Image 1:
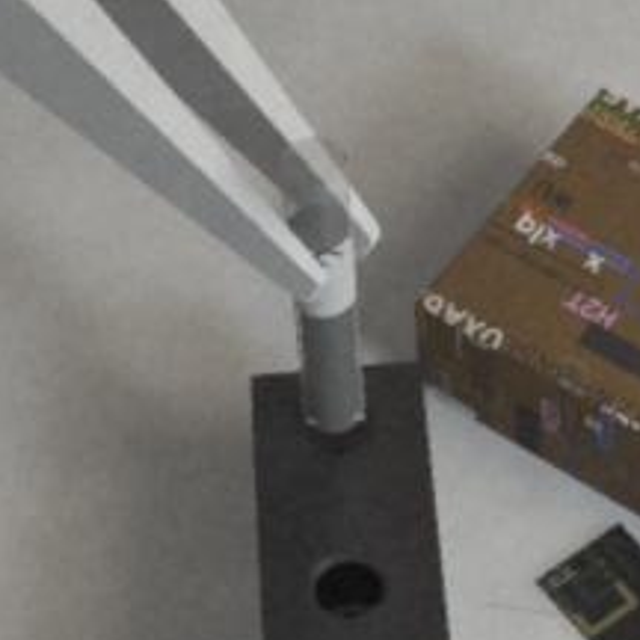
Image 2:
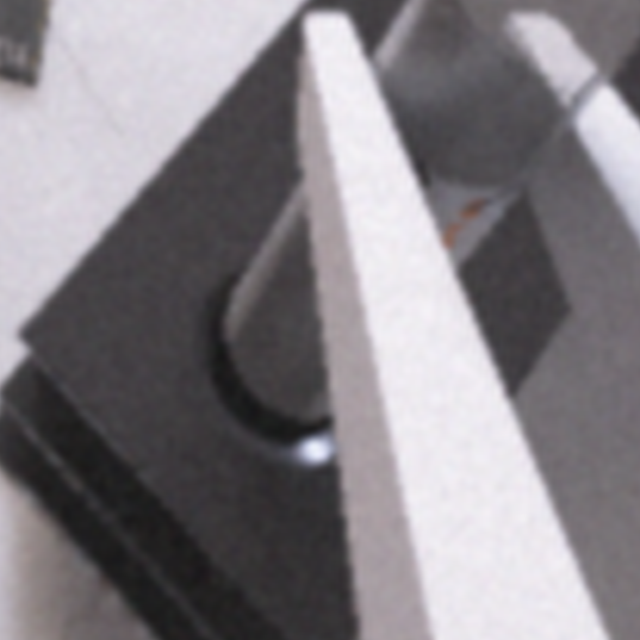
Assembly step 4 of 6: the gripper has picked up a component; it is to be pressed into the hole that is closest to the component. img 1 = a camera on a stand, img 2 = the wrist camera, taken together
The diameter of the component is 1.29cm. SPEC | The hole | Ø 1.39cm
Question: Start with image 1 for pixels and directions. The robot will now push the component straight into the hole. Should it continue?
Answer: Yes. It's lined up and straight, so slide it straight in.
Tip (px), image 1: (334, 411)
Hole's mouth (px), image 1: (336, 426)
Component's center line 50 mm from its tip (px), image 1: (320, 253)
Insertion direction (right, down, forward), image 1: [-0.01, 0.71, 0.71]
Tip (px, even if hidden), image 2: (292, 344)
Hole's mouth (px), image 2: (279, 361)
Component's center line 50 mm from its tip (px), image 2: (436, 137)
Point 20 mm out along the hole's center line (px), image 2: (327, 292)
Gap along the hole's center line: 5.4 mm
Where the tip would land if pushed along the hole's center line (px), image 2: (279, 361)
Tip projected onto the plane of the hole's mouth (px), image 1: (335, 426)
